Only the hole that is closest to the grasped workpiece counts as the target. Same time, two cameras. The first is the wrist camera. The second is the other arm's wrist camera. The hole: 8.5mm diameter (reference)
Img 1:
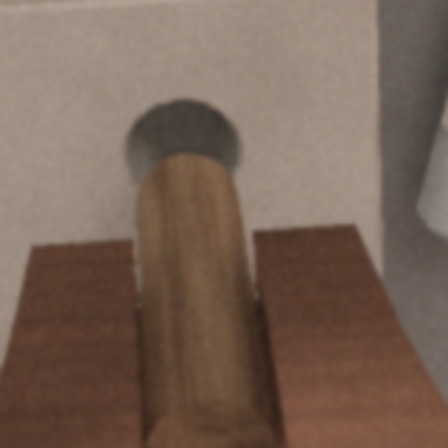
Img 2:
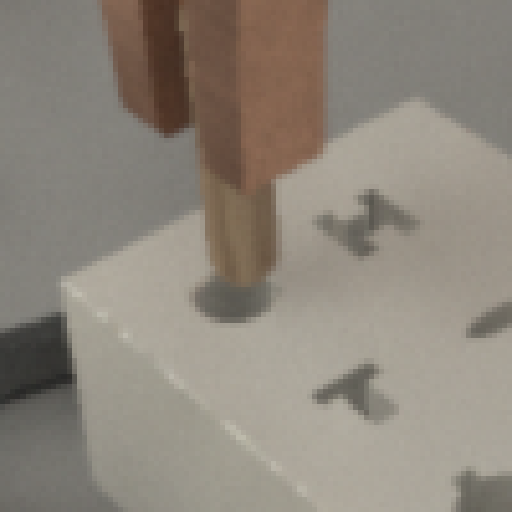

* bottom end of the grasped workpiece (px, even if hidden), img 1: (185, 183)
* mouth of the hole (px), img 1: (182, 154)
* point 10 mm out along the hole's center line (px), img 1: (189, 217)
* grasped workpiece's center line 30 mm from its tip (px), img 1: (207, 411)
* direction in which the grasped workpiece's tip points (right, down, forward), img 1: [0.01, -0.30, 0.95]
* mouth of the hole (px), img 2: (235, 294)
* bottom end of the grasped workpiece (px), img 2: (246, 276)
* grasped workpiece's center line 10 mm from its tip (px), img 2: (239, 201)
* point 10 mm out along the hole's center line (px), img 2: (227, 219)
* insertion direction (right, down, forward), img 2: [0.10, 0.75, 0.65]
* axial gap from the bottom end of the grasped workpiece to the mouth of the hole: 1.3 mm
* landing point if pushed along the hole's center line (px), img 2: (247, 286)
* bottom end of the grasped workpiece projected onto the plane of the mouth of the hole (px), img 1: (185, 175)

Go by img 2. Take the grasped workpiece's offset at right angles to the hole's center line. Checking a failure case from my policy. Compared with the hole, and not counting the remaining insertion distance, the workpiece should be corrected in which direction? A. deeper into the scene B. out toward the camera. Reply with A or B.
B

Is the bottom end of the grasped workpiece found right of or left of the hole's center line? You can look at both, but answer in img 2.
right

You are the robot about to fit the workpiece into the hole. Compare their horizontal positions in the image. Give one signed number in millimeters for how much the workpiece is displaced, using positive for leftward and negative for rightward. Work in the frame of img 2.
-1.4 mm
